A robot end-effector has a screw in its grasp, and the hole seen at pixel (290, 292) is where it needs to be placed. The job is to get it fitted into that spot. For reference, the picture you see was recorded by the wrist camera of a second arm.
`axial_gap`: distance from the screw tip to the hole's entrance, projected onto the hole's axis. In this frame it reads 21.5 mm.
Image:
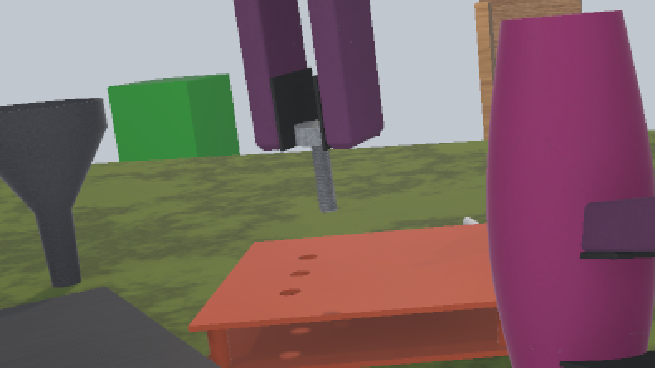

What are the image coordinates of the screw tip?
(328, 210)
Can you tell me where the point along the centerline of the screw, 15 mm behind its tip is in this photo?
(321, 155)
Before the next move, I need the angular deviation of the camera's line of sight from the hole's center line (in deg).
74
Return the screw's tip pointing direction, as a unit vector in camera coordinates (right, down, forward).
[0.10, 0.95, 0.29]
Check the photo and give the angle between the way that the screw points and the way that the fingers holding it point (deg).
0
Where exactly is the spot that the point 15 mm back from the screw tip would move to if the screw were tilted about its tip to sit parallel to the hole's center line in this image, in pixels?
(322, 155)
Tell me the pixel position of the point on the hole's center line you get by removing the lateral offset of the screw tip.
(280, 215)
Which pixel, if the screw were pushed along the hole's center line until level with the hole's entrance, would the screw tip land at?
(337, 286)
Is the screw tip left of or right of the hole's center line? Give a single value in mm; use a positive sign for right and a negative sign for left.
12.9
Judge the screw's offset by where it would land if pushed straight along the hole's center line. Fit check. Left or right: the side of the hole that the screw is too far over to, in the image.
Right
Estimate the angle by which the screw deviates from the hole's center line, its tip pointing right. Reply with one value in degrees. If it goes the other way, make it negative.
2
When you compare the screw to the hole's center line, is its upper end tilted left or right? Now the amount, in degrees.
2° left
